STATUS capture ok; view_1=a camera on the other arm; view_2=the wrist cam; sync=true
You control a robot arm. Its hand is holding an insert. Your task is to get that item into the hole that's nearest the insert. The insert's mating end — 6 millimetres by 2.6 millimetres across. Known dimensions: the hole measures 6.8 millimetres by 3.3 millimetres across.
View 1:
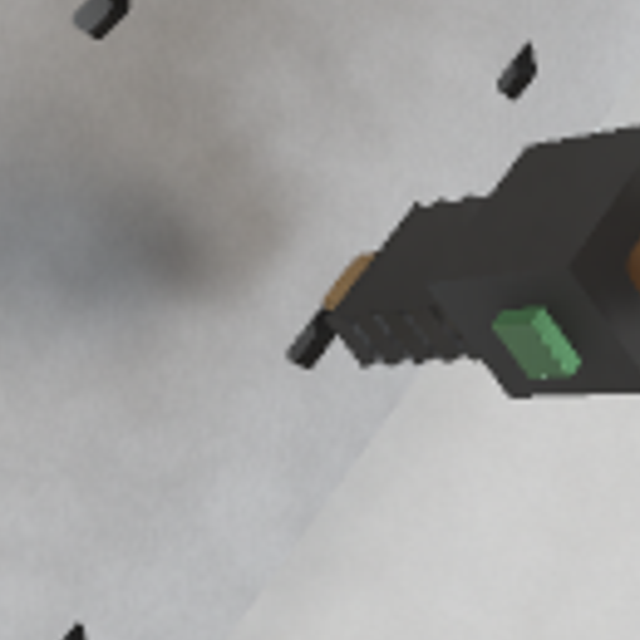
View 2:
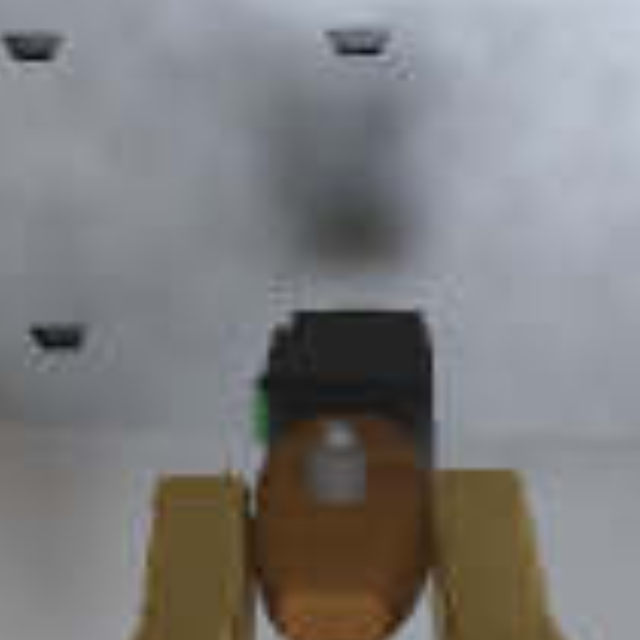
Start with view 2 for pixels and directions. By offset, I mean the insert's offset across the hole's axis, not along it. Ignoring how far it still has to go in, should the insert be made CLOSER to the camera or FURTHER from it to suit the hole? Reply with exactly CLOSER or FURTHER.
FURTHER

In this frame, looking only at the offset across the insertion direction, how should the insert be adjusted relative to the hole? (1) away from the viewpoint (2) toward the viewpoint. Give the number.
1

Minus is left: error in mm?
-1.5 mm

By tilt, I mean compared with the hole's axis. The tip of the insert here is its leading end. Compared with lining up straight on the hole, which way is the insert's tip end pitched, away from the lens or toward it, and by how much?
Away from the lens, 9°

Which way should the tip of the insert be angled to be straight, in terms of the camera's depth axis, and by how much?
Toward the camera, 9°
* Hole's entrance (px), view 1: (314, 340)
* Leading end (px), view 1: (345, 289)
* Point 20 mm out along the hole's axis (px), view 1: (498, 355)
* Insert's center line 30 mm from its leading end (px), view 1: (633, 256)
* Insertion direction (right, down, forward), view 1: [-0.63, 0.01, 0.77]
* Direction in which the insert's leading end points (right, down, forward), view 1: [-0.56, 0.12, 0.82]
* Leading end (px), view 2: (360, 319)
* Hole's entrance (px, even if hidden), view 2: (372, 341)
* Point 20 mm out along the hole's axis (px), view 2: (367, 434)
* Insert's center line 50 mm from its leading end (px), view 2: (341, 522)
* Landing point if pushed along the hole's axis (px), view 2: (362, 283)
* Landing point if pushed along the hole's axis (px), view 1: (270, 285)

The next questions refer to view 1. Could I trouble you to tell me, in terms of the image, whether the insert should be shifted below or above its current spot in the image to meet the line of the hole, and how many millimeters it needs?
Below, 4.4 mm

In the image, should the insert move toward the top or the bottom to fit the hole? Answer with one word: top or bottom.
bottom
